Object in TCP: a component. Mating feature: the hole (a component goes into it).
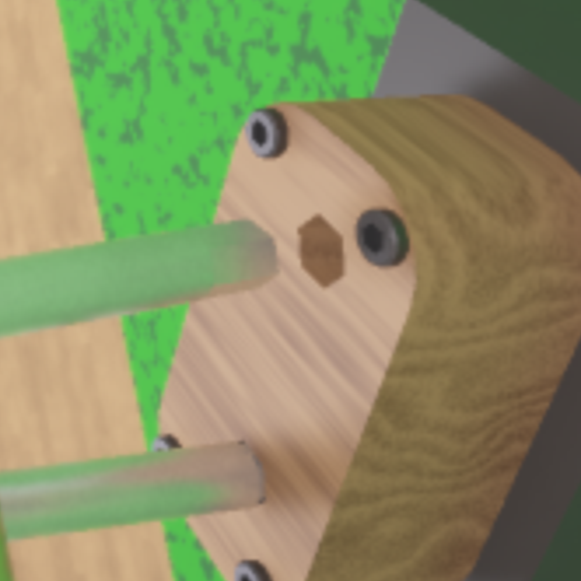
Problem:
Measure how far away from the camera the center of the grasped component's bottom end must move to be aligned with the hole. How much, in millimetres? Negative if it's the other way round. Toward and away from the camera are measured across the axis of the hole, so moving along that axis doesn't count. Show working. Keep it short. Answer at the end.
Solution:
Tip at (257, 252), hole at (321, 251)
Gap along the axis ≈ 7.7 mm
Pushed straight in, it lands at (315, 248)
Its miss has a component of 4.6 px away from the camera
Scale that way ≈ 5.76 px/mm
Offset = 4.6 / 5.76 = 0.8 mm
=> -0.8

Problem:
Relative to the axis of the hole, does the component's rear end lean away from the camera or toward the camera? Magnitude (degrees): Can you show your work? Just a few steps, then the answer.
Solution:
If it were straight, the component would be seen about 55° from end-on
It's seen about 47° from end-on
Its rear end leans 55 - 47 = 8° toward the camera, so its tip points away from the camera
=> toward, 8°

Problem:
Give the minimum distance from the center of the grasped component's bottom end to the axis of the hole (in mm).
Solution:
0.9 mm
